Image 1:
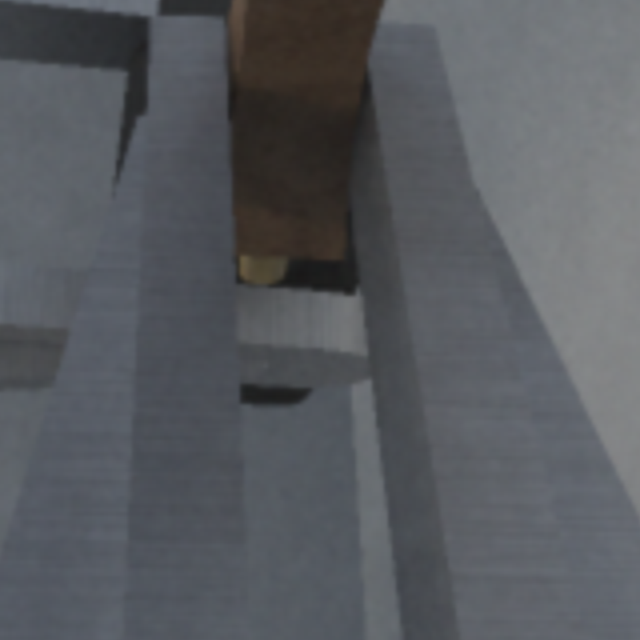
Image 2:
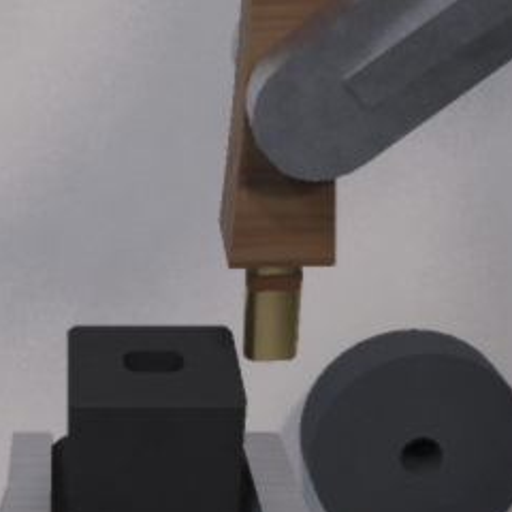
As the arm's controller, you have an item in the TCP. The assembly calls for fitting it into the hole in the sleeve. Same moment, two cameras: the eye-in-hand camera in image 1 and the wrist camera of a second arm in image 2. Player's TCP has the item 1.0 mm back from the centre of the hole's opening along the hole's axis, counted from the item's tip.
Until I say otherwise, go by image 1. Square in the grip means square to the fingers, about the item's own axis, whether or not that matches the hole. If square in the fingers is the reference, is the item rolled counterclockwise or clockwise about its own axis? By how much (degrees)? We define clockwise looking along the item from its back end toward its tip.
0.0°

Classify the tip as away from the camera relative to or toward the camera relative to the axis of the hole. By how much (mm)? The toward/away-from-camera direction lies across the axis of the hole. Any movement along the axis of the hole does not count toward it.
Toward, 10.0 mm

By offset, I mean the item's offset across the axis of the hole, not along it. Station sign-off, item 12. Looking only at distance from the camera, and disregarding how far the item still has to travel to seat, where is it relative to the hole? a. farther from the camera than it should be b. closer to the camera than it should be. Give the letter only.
b

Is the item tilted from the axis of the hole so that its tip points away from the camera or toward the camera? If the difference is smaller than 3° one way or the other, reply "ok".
ok

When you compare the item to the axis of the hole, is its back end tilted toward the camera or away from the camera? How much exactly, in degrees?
Away, 1.3°

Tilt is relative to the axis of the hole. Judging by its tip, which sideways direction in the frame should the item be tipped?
Left

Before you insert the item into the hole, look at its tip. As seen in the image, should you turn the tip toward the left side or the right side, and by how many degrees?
The left side, 2.4 degrees
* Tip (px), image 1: (261, 247)
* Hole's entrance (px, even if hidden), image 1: (262, 96)
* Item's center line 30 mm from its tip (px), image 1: (293, 58)
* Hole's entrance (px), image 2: (153, 361)
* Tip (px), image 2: (269, 352)
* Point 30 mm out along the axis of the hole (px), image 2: (166, 37)
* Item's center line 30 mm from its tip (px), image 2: (287, 30)
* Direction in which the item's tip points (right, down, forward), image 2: [0.03, 0.85, 0.53]
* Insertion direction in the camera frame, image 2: [0.00, 0.87, 0.50]
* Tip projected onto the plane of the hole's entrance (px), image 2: (268, 361)
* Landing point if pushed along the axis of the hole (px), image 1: (260, 251)

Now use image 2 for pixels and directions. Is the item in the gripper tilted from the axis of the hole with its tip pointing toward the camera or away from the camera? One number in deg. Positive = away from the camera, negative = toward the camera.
2.2

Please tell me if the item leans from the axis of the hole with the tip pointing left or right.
Right
